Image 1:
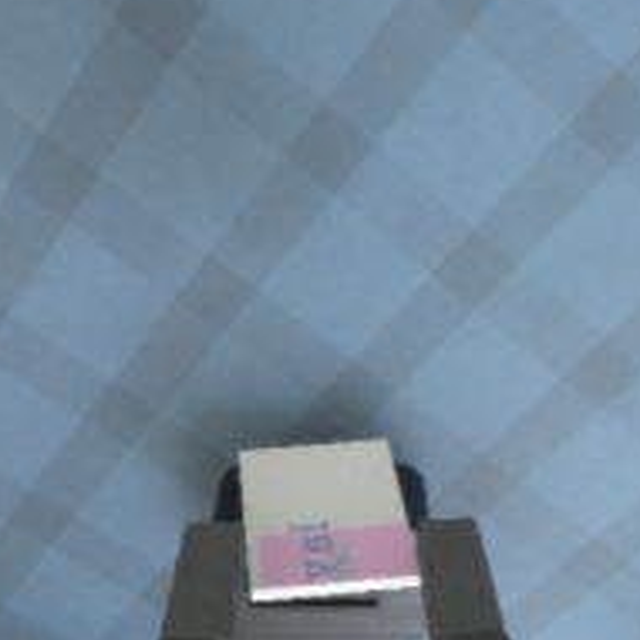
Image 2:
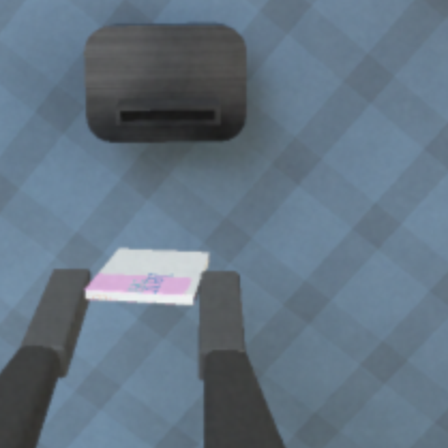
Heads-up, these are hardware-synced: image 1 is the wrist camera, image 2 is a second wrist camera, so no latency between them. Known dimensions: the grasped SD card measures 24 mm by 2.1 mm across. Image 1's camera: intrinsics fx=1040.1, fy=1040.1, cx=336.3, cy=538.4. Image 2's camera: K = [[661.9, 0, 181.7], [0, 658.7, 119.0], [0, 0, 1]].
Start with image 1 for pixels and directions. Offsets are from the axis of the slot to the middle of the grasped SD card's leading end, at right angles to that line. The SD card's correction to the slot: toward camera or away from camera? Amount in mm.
Away from camera, 37 mm.
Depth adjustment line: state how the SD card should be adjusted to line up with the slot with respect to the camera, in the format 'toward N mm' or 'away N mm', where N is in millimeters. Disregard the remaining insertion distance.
away 37 mm
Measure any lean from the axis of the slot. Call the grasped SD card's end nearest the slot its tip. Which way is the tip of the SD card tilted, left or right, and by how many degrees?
Left, 9 degrees
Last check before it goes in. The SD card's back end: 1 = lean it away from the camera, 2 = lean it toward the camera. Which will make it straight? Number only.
2
